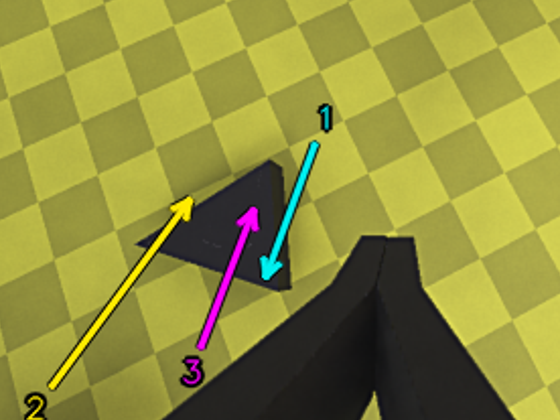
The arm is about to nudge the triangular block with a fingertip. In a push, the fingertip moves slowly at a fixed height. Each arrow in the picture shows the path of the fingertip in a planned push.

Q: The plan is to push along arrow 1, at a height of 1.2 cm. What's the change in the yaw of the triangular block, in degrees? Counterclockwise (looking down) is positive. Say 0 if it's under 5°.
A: -16

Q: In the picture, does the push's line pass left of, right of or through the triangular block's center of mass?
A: Right of it

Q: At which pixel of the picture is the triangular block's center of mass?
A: (236, 231)

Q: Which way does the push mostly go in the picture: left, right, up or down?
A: down

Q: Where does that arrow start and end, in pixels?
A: From (314, 144) to (265, 276)
